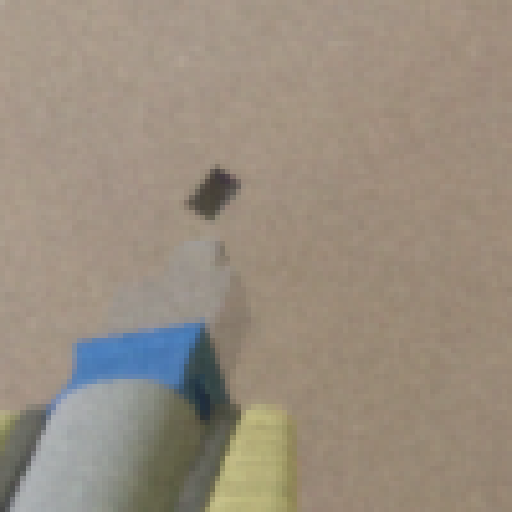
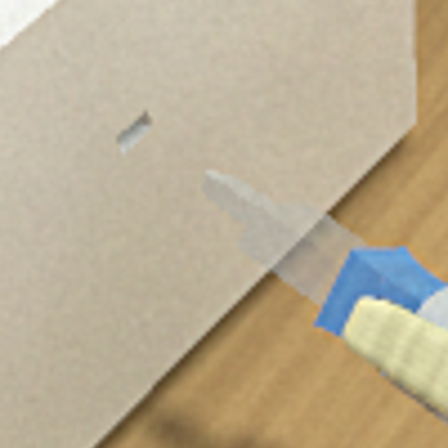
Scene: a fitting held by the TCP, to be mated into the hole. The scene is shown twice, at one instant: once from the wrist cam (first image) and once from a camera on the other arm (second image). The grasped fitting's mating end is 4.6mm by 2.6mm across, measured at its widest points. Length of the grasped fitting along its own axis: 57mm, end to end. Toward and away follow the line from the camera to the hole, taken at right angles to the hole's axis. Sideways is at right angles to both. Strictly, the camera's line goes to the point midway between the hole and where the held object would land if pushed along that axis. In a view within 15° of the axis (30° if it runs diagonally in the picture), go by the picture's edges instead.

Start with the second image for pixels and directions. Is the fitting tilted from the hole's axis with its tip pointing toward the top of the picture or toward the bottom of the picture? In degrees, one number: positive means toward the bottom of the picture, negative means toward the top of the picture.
-6

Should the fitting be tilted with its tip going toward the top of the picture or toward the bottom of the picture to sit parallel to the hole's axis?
Down

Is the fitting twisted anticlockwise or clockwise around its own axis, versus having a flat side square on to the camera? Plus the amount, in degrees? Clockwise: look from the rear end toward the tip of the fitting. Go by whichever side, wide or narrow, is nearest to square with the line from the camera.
Hard to tell from this view: probably between 3 degrees anticlockwise and 55 degrees anticlockwise. I'd look again from closer, or from another side.

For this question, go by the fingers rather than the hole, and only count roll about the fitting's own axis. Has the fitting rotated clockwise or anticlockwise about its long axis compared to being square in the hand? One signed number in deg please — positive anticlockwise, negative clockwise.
11

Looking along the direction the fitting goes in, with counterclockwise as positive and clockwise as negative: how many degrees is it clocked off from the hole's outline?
-40°

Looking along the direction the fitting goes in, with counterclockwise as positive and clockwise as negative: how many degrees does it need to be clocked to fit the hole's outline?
40°

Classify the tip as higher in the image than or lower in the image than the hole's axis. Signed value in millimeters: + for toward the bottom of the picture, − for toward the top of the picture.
0.6

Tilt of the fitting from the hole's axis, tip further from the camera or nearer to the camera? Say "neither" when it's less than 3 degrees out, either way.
neither
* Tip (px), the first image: (204, 246)
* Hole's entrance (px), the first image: (214, 194)
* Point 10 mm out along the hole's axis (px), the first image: (197, 234)
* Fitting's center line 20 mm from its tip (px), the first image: (162, 359)
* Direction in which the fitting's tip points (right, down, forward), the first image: [0.03, -0.44, 0.90]
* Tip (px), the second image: (210, 179)
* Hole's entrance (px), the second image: (134, 132)
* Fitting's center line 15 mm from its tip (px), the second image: (306, 247)
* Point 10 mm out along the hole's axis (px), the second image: (201, 168)
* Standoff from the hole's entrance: 11.2 mm
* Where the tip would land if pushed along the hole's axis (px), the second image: (136, 138)
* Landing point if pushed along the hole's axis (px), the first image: (224, 200)

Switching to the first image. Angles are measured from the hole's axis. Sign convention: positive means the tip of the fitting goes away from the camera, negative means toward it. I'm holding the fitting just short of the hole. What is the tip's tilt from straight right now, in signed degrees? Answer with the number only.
-6

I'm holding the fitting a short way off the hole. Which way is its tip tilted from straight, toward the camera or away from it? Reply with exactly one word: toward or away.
toward

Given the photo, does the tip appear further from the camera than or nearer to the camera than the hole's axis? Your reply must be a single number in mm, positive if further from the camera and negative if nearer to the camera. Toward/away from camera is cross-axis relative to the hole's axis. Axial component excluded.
0.2
